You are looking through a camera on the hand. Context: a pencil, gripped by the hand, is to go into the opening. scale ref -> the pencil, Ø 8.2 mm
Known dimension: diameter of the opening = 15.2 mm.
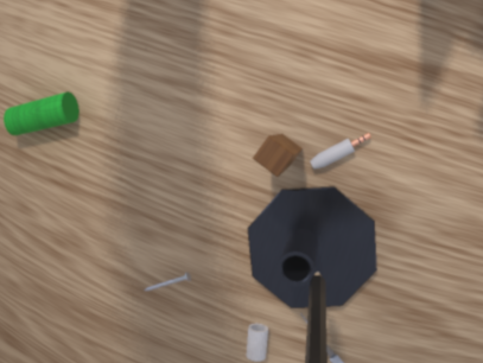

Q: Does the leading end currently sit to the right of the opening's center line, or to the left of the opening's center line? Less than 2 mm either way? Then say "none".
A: Right
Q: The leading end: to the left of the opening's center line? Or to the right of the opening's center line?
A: Right
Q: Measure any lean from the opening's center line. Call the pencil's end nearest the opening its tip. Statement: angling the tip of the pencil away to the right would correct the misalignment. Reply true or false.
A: true
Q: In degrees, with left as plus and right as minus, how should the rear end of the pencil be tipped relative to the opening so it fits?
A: +2°
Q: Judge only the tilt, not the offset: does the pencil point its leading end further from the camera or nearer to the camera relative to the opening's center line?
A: Nearer
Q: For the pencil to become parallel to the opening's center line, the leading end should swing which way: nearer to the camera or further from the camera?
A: Further
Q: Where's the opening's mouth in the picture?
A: (296, 269)
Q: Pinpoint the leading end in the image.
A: (317, 272)
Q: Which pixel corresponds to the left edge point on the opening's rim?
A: (282, 266)
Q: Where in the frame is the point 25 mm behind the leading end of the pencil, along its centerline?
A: (317, 292)
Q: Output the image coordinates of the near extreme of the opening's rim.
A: (298, 256)
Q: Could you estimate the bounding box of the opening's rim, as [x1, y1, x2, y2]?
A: [282, 256, 309, 282]
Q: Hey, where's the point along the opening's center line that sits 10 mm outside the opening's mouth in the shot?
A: (294, 275)
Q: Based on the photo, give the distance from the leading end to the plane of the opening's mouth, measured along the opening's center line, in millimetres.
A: 1.9 mm
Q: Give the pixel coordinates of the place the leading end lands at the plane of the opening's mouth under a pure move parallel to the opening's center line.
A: (317, 271)
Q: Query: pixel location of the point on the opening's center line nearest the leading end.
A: (295, 270)
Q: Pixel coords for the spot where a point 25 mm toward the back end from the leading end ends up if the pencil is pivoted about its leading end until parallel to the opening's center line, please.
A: (315, 288)
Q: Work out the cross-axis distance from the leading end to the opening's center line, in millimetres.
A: 12.0 mm
